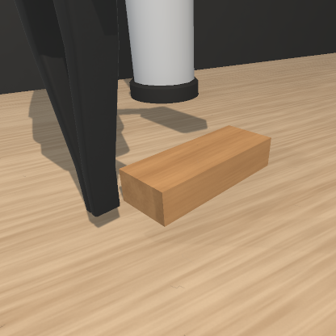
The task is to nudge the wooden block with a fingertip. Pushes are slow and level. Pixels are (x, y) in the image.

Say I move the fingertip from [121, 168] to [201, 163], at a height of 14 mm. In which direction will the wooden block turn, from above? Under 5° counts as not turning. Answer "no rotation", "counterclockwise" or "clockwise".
counterclockwise
